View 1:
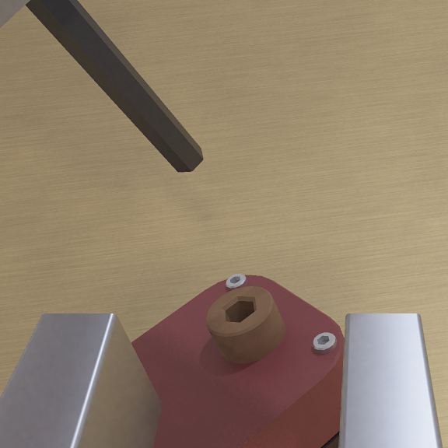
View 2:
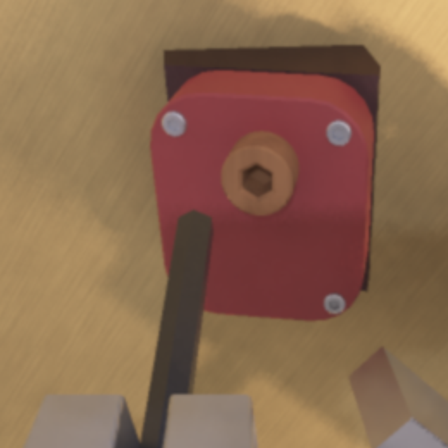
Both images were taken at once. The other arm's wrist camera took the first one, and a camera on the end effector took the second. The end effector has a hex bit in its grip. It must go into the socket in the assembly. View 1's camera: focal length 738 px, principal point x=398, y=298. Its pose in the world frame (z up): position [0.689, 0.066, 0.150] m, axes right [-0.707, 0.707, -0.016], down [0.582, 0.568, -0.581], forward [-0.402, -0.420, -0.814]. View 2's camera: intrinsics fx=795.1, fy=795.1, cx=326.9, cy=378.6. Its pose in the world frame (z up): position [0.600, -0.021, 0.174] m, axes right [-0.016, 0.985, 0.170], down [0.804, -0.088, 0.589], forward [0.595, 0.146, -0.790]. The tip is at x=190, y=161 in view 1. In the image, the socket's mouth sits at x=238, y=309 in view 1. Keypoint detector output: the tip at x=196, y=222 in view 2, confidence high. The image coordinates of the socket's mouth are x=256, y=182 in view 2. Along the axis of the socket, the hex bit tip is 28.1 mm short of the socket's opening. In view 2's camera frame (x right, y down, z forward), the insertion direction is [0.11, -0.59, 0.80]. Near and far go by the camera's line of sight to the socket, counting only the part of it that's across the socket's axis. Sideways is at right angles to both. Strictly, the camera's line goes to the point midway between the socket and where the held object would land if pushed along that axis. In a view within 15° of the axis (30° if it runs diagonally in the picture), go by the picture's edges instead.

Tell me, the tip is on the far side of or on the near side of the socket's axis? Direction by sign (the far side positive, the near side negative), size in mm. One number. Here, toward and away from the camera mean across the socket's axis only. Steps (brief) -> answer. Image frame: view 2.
View 2: tip at x=196, y=222, socket at x=256, y=182
View 1: tip at x=190, y=161, socket at x=238, y=309
Let g be the gap along the axis, d the offset away from view 2's camera, and s the offset to the right in view 2
s ≈ -5.5 mm
In view 2 it looks 9.1 mm out along the axis: 0.43 g + 0.9 d + 0.04 s = 9.1
In view 1 it looks 25.1 mm out along the axis: 0.79 g + 0.12 d - 0.6 s = 25.1
Solving: g = 28.1 mm, d = -3.1 mm
Answer: -3.1
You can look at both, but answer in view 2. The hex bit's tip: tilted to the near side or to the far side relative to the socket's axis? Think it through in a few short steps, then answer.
If it were straight, the hex bit would be seen about 30° from end-on
It's seen about 42° from end-on
Its tail end leans 42 - 30 = 12° to the far side, so its tip points to the near side
Answer: Near side
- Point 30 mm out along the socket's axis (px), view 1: x=169, y=173
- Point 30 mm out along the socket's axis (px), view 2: x=218, y=261
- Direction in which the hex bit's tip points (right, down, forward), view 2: [0.00, -0.79, 0.61]
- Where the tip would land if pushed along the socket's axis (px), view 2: x=236, y=153
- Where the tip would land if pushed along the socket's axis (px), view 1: x=250, y=286
